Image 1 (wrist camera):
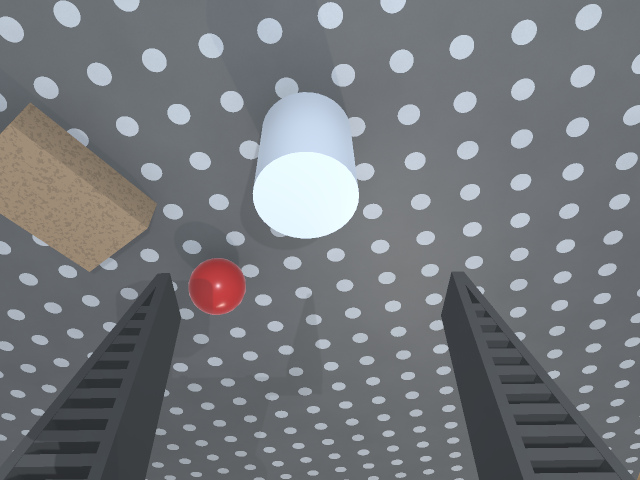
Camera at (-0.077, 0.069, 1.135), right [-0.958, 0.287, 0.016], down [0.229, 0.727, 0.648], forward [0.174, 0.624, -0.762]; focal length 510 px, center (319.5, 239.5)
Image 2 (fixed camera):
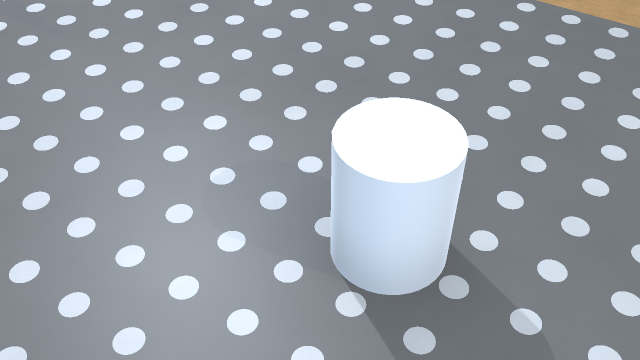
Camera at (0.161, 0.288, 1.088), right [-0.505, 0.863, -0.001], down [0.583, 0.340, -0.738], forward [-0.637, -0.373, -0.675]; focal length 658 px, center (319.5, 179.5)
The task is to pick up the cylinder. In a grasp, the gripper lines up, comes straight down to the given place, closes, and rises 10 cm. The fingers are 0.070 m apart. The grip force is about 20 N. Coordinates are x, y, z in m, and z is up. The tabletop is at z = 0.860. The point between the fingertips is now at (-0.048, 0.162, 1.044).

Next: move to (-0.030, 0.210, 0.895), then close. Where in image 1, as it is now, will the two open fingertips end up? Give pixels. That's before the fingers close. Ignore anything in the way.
(241, 160) and (369, 160)

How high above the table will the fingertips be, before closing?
0.035 m

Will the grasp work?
Yes

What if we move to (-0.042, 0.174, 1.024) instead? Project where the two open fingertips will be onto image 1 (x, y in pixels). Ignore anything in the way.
(187, 279) and (416, 277)

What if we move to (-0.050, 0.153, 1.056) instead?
(154, 309) and (458, 306)

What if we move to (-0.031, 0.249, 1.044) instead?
(243, 460) and (431, 458)

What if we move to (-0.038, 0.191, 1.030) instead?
(195, 331) and (415, 329)
